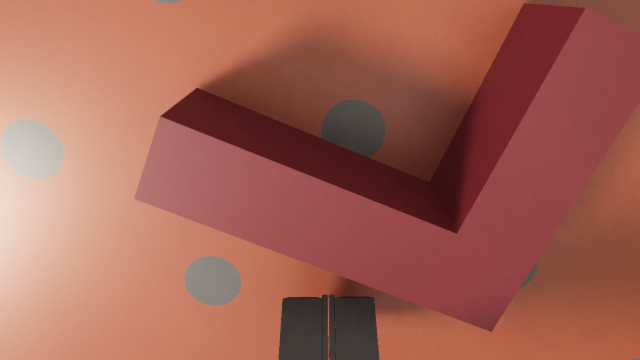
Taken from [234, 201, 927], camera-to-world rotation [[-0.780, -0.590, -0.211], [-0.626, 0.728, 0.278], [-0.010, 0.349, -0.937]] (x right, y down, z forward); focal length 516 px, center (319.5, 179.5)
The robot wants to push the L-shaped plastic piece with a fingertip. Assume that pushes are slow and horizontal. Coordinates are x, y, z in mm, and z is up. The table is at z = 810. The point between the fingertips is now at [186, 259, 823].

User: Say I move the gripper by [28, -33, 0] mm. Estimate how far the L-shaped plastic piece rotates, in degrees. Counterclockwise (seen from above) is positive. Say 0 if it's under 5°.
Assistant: -29
